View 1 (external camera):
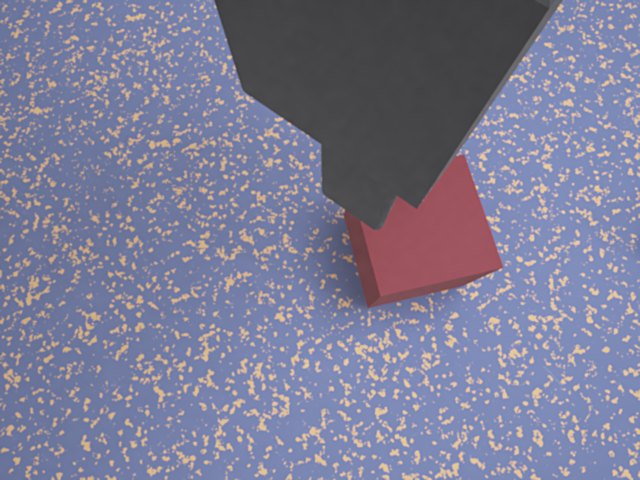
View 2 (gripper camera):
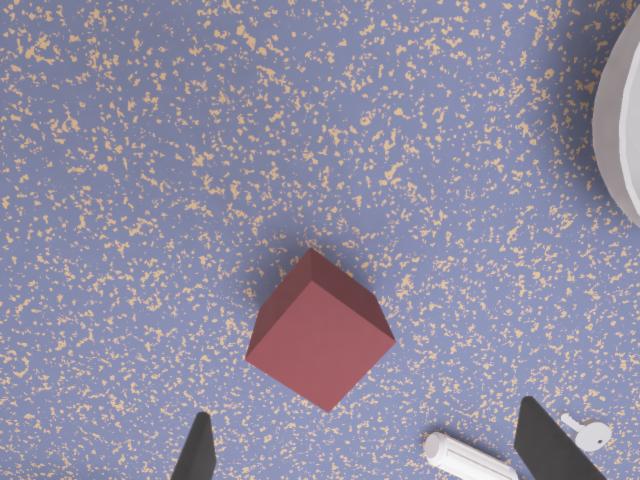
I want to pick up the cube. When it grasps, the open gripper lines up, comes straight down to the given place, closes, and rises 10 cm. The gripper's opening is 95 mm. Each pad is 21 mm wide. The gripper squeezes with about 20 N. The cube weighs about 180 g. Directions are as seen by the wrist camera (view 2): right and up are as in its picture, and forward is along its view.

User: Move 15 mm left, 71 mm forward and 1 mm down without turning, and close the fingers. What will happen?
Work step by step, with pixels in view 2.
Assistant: Open fingertips: [228, 358] and [409, 350]
Their height above the table: 63 mm
Way in: clear.
Between the pads: nothing. They close 4 mm short of it.
Answer: The fingers miss it, and close on air.

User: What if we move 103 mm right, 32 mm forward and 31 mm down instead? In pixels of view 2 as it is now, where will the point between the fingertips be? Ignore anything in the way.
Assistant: [607, 459]

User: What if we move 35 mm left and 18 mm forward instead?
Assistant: [266, 401]
